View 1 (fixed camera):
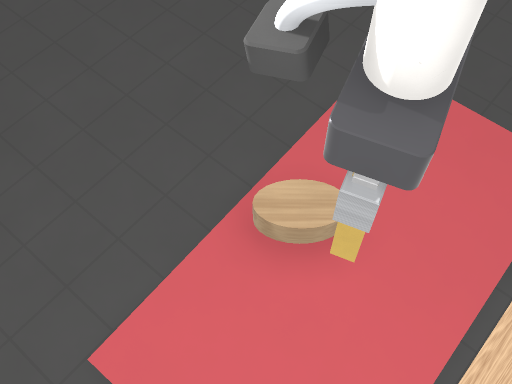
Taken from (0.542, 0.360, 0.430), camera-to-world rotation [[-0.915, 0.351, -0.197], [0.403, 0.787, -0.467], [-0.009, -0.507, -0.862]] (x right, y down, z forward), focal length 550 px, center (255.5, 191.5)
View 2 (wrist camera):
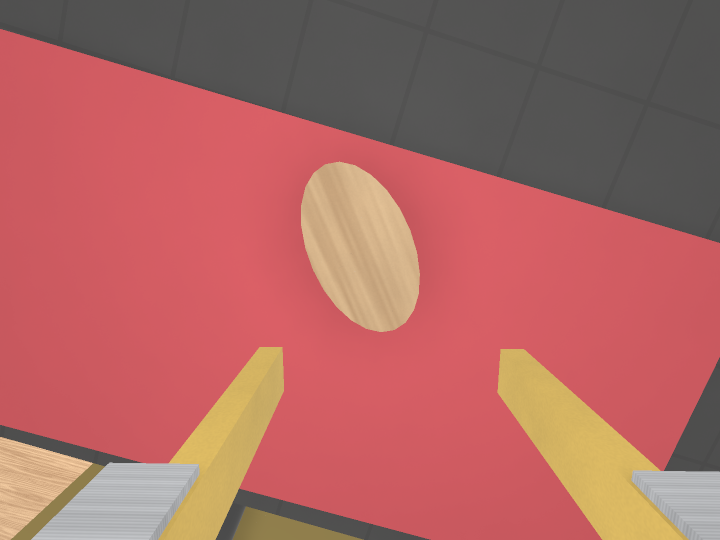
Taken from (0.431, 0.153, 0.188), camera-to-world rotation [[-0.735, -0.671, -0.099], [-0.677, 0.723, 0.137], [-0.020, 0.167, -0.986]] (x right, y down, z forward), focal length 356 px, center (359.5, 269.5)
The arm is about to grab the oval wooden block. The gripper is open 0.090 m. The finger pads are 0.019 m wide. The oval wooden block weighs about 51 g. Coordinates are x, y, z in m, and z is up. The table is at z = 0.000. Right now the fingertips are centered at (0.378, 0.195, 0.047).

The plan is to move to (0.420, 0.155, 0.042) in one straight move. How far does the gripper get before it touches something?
All the way

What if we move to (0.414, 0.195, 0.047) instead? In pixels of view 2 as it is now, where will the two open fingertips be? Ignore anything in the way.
(219, 312) and (437, 314)

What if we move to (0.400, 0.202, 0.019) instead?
(253, 325) and (435, 326)

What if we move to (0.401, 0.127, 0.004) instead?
(355, 211) and (534, 211)

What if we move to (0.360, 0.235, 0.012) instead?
(276, 411) and (443, 413)

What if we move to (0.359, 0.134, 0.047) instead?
(417, 295) and (643, 296)

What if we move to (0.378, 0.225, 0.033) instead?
(249, 400) and (441, 402)
